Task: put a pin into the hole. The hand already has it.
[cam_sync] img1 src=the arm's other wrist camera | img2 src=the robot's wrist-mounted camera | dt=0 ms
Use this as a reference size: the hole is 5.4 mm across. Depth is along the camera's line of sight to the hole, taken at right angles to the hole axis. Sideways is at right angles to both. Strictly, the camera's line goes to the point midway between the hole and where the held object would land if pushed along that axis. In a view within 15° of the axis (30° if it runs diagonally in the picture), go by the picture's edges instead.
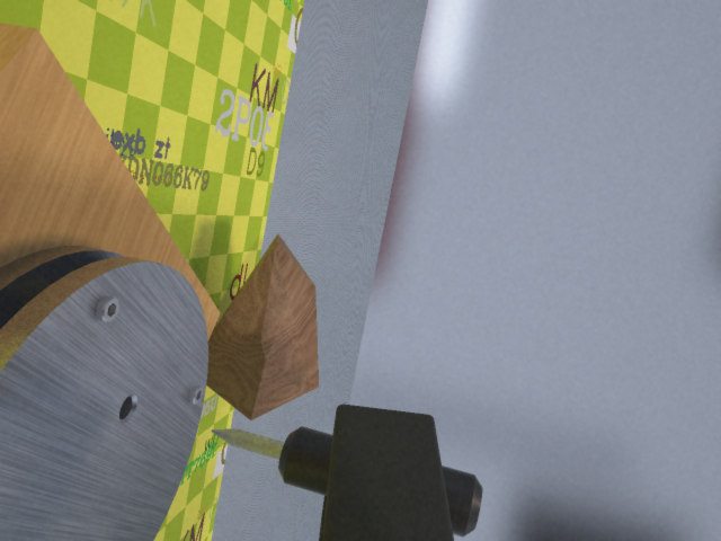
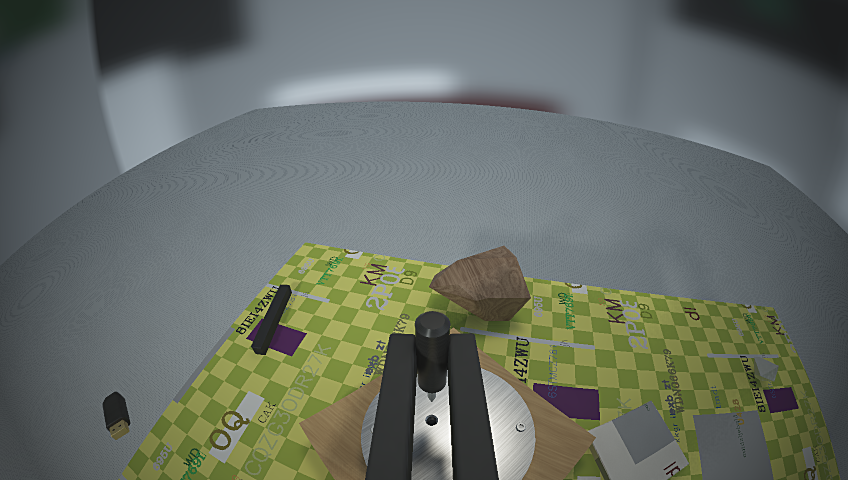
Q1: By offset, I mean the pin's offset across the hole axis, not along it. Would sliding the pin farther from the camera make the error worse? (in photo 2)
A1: Yes
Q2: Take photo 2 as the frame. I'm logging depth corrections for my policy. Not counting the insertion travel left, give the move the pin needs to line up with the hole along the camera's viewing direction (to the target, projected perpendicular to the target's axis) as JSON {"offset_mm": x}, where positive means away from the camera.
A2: {"offset_mm": -1}
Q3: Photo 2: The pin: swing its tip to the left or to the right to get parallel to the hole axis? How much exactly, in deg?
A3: 0 degrees
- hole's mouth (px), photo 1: (128, 408)
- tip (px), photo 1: (212, 430)
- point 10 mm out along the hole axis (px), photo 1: (166, 419)
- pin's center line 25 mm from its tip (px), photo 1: (315, 460)
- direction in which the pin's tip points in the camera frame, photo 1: [-0.96, -0.21, 0.18]
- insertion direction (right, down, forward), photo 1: [-0.96, -0.21, 0.19]
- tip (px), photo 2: (431, 401)
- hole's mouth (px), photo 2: (431, 420)
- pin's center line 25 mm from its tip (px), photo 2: (432, 375)
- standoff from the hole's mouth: 21 mm
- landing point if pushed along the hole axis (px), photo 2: (431, 419)
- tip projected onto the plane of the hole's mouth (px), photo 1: (130, 407)
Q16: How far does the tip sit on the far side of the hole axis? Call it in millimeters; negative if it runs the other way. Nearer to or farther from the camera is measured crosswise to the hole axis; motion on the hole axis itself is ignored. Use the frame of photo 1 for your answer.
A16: 1
